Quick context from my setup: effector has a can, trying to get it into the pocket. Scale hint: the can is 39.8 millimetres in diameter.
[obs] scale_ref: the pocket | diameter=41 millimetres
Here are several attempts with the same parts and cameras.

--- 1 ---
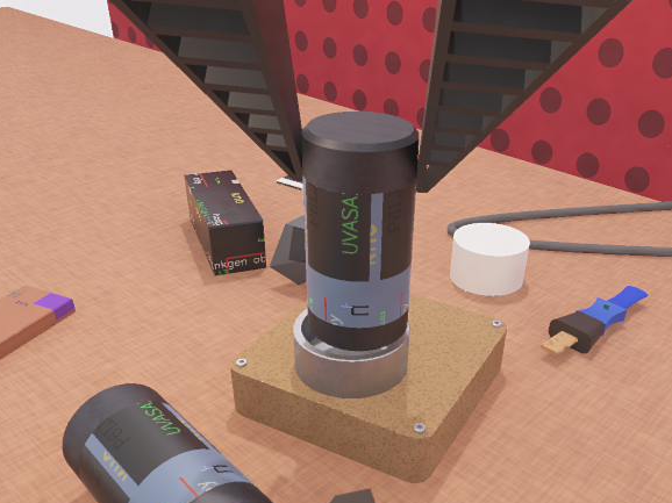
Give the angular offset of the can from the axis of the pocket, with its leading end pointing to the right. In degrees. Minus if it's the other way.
0
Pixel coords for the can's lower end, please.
[358, 325]
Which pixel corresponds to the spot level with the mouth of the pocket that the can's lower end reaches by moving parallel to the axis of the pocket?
[357, 329]

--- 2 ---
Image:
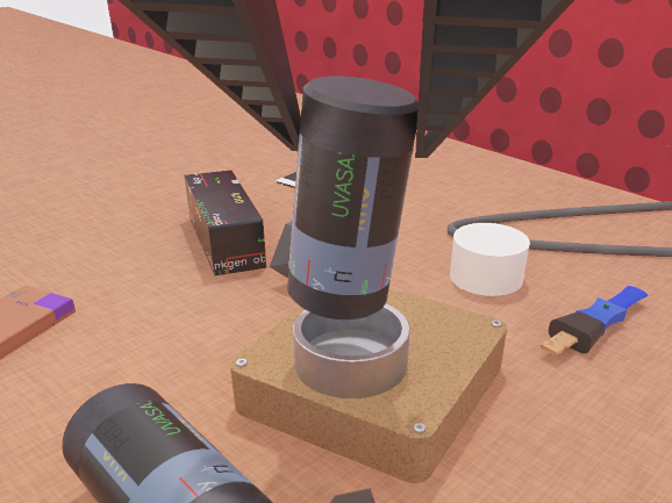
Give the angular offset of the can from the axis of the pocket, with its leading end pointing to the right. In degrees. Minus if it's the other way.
-7
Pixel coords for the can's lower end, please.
[337, 296]
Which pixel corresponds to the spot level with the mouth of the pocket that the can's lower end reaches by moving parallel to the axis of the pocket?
[337, 322]

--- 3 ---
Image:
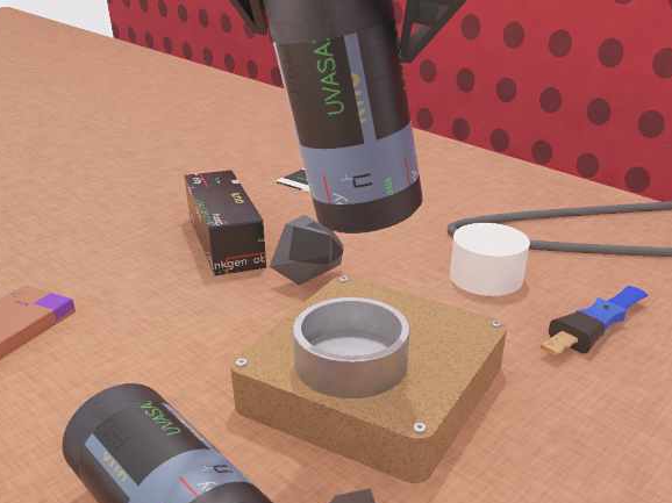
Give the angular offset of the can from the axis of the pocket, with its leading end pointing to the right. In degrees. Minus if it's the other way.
+12
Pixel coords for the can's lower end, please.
[370, 211]
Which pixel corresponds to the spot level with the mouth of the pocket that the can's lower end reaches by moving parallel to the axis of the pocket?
[368, 321]

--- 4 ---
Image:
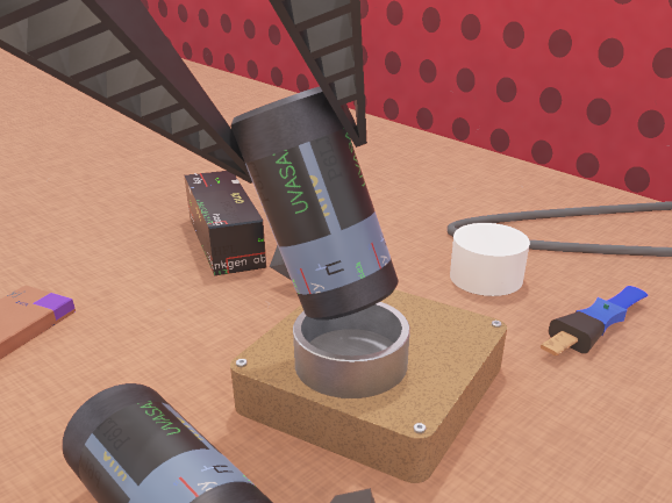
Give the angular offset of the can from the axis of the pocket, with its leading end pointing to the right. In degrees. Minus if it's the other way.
+20
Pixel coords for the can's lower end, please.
[353, 300]
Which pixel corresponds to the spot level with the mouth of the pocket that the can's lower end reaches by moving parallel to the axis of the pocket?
[353, 321]

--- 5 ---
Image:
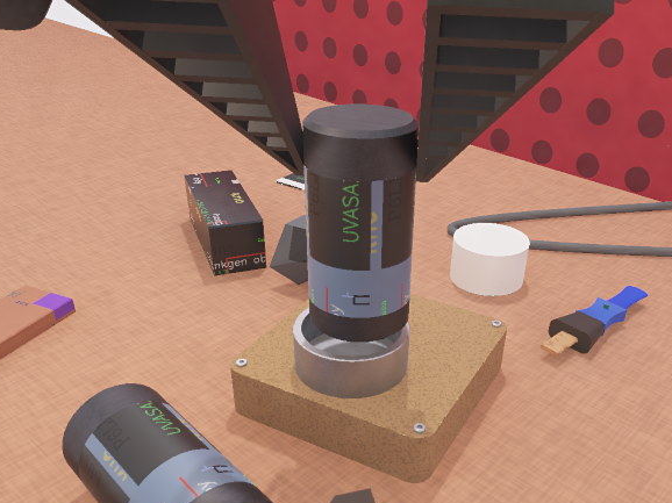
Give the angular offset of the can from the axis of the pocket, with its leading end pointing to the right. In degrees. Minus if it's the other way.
0
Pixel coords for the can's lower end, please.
[359, 318]
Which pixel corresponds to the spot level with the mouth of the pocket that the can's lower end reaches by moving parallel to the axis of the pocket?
[359, 326]

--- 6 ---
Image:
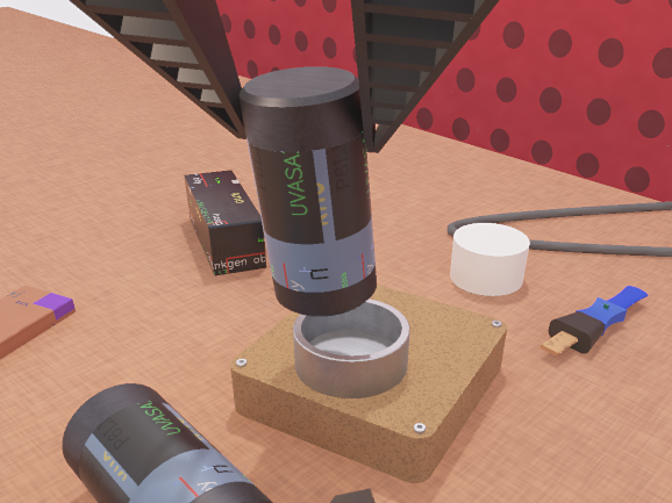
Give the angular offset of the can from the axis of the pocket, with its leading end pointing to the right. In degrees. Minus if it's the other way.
+5
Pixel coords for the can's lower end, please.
[326, 291]
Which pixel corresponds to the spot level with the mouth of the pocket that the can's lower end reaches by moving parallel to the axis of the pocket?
[327, 325]

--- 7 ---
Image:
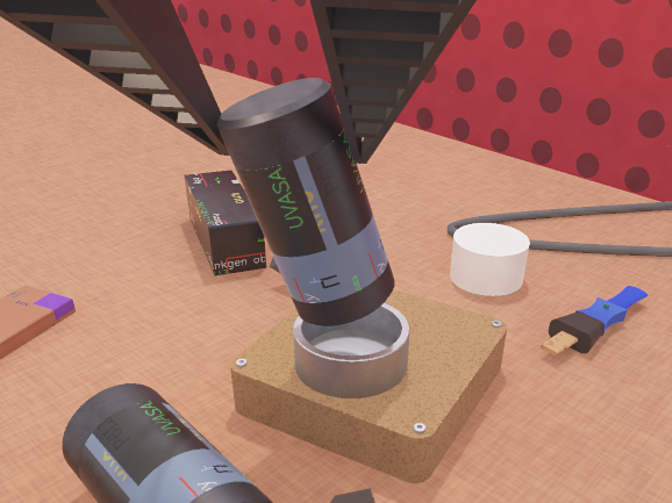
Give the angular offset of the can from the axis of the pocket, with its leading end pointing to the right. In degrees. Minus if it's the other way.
+18
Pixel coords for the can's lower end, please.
[347, 299]
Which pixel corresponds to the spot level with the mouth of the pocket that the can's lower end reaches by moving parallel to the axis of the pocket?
[347, 329]

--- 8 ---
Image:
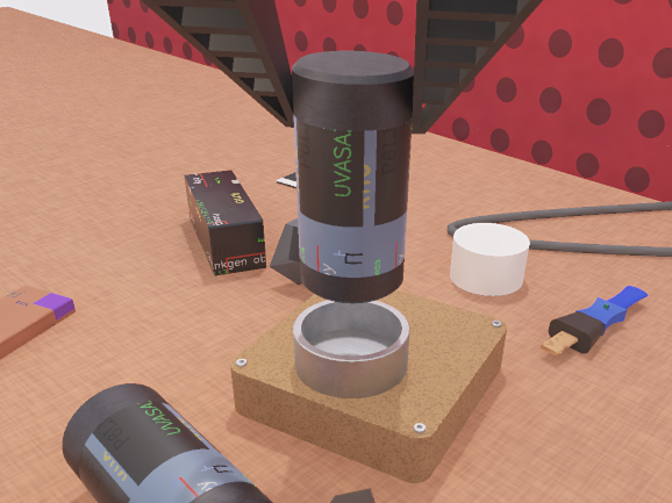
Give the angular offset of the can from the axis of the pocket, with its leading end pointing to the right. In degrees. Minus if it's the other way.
0
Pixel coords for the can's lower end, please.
[352, 279]
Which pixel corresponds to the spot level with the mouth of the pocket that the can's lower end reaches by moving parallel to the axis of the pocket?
[351, 326]
